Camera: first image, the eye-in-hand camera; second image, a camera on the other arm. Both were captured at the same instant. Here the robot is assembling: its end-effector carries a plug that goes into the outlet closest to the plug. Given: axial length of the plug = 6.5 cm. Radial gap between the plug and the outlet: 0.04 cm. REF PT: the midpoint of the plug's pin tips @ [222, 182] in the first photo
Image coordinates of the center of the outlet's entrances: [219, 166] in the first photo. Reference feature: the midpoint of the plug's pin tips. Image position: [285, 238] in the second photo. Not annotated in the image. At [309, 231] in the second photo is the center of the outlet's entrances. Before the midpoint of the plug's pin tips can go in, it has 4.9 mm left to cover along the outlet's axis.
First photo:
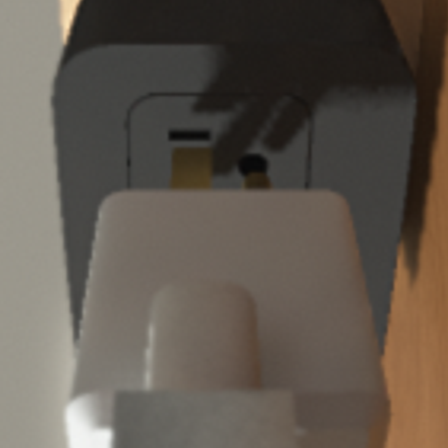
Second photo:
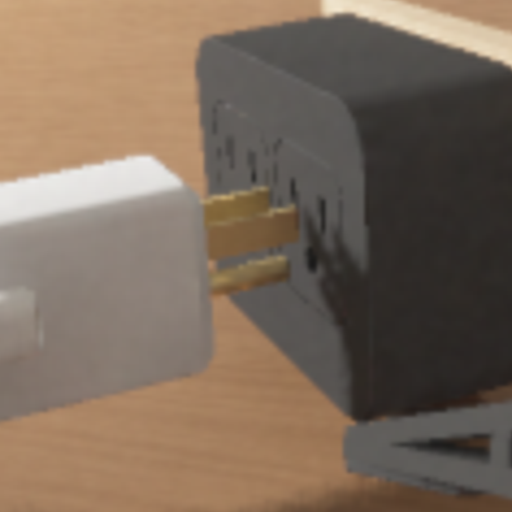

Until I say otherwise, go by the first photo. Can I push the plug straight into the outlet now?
Yes. It's lined up and straight, so slide it straight in.
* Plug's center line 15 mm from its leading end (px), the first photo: [223, 235]
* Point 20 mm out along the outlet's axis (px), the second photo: [209, 253]
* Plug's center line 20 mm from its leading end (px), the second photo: [184, 261]
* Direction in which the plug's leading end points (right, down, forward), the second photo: [0.95, -0.22, 0.21]
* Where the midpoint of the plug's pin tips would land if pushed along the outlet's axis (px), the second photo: [309, 233]
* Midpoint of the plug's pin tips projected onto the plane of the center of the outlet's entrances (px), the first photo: [221, 166]
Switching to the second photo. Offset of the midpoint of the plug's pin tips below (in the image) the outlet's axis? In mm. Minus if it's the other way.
0.4
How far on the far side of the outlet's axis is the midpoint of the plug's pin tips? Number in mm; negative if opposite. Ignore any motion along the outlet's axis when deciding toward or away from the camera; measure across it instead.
0.2
